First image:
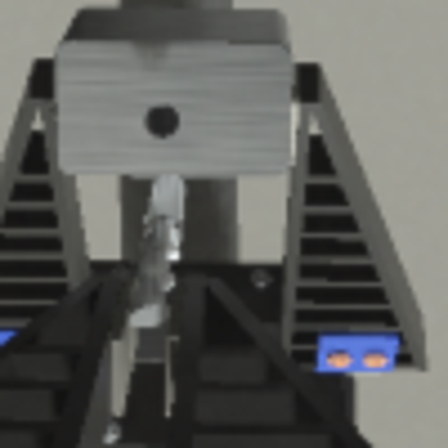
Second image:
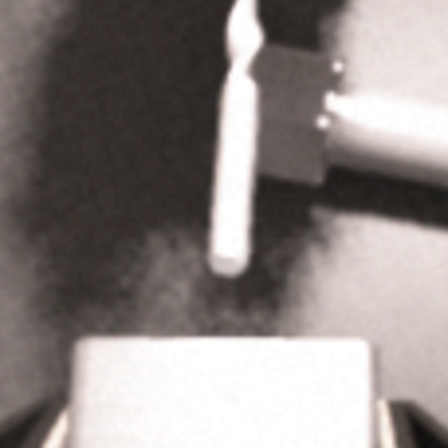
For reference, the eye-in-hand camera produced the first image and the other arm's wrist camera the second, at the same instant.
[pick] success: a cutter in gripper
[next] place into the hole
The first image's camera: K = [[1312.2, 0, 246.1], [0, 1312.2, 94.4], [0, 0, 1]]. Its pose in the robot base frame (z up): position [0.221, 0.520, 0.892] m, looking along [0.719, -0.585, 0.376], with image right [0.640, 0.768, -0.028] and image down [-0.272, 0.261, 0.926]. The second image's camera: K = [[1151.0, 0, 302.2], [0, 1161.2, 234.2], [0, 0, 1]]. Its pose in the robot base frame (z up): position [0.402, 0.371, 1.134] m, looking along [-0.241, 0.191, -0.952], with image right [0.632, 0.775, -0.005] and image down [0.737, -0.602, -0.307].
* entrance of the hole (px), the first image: (162, 121)
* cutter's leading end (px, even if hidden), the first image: (169, 189)
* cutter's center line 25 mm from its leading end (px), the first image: (163, 226)
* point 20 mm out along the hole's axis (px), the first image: (154, 159)
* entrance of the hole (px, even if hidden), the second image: (215, 362)
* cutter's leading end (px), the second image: (227, 266)
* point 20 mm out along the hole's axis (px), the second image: (221, 227)
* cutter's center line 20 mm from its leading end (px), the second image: (237, 144)
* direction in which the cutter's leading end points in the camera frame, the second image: [-0.03, 0.85, -0.53]
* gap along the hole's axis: 10.6 mm
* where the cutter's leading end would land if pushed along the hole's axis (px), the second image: (224, 343)
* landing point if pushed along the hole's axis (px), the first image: (172, 167)
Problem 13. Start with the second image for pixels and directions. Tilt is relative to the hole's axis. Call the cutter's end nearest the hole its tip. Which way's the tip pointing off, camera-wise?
Toward the camera.
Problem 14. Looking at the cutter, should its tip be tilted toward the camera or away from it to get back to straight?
away
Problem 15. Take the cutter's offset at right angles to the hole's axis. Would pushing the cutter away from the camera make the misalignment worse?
No
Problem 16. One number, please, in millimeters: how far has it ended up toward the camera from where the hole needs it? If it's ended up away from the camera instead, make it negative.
+8.3 mm
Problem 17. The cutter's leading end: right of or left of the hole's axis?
right
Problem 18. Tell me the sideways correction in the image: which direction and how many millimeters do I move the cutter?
Left, 1.1 mm
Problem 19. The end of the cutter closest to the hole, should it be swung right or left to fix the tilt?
It should be swung right.
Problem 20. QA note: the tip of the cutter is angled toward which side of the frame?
Left
